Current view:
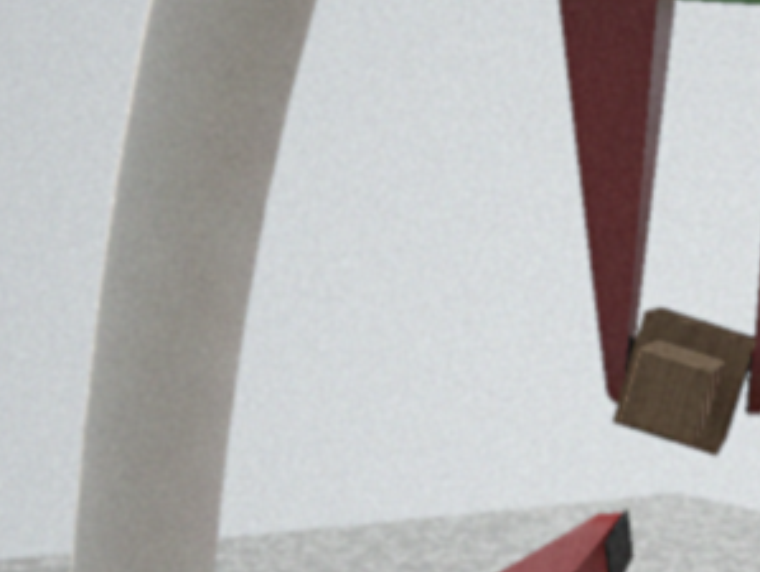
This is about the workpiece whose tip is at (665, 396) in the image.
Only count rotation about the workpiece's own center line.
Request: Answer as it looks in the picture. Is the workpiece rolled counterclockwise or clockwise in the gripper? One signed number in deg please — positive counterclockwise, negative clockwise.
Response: -13
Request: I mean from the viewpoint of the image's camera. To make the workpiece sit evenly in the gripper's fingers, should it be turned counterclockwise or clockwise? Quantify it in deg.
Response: counterclockwise, 13°
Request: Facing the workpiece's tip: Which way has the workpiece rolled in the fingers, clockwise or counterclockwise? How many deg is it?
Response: clockwise, 13°
